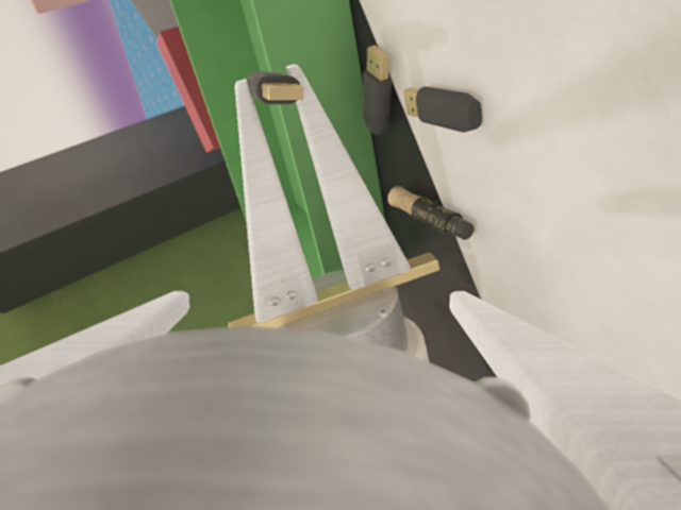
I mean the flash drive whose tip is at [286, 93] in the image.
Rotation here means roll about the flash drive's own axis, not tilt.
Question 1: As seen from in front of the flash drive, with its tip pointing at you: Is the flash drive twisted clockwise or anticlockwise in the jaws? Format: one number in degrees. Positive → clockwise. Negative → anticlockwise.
17
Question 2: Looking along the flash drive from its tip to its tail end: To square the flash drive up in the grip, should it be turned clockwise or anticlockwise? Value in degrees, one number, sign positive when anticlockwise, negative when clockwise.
17
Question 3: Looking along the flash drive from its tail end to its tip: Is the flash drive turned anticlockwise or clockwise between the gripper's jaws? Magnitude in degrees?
17 degrees anticlockwise
